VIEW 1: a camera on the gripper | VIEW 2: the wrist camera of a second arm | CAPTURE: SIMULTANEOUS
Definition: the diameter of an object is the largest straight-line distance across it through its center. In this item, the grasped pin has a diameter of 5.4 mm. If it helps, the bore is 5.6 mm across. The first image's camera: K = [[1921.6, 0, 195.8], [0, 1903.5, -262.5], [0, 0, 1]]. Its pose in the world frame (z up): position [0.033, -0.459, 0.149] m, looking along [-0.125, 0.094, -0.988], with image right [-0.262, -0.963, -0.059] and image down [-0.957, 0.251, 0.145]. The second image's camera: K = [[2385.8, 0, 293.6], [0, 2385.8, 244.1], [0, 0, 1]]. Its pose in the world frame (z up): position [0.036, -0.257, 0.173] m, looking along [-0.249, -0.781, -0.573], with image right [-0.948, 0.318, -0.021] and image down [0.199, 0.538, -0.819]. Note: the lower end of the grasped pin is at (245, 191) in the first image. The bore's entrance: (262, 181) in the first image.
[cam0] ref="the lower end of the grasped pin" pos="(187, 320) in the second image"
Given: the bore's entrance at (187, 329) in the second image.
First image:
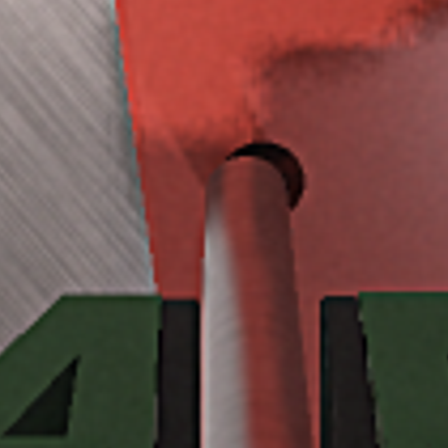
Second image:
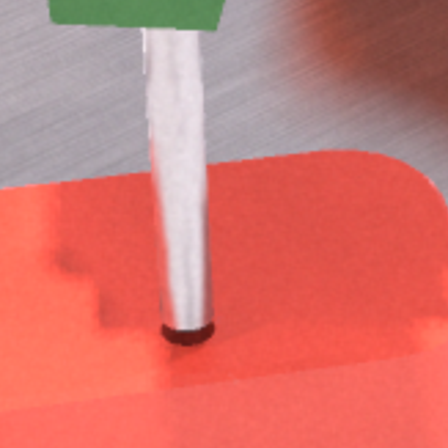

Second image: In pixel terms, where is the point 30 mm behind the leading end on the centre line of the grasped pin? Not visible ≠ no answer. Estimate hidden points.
(172, 53)
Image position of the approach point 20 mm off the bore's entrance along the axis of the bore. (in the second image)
(178, 162)
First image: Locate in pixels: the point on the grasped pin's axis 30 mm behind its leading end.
(256, 422)
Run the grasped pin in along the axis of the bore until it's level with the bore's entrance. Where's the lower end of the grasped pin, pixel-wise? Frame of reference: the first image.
(246, 181)
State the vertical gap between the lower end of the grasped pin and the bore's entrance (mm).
1.8 mm
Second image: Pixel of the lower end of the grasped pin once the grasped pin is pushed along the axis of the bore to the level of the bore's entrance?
(188, 335)
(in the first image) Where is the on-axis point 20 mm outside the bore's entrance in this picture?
(253, 315)
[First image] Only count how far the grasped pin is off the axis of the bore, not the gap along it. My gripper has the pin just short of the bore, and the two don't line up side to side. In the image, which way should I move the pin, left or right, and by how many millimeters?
Right, 1.0 mm
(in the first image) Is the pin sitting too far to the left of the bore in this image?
Yes
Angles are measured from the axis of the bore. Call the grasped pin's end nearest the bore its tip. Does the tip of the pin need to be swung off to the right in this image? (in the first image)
Yes.
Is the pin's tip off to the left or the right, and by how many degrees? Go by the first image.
The left, 3°
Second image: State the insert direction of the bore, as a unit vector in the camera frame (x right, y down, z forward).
[0.02, 0.82, 0.57]
